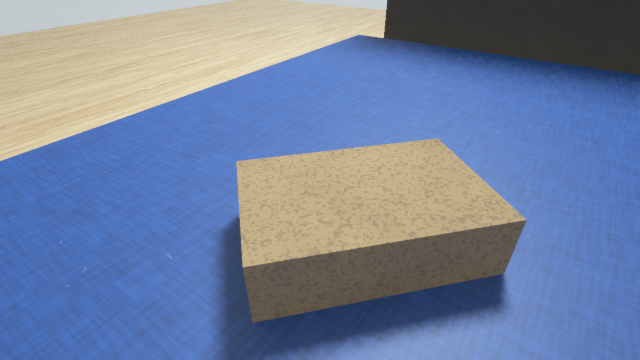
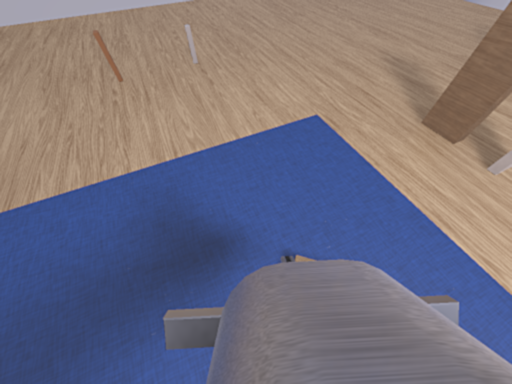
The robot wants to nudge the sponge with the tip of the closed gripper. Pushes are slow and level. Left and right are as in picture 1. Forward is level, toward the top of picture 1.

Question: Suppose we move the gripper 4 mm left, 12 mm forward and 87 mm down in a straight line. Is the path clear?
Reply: Yes

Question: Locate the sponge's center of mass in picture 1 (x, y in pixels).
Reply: [362, 213]
